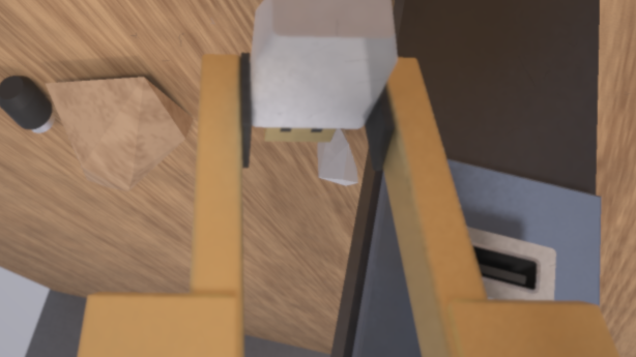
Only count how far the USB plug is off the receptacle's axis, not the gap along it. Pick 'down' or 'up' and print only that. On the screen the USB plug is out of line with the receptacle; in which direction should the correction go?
down

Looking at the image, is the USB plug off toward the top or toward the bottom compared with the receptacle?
It's off toward the top of the image.

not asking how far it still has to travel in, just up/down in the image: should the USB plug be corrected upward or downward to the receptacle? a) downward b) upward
a

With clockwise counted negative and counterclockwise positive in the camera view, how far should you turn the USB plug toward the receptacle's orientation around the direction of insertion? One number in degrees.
-14°

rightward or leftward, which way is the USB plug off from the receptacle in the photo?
leftward
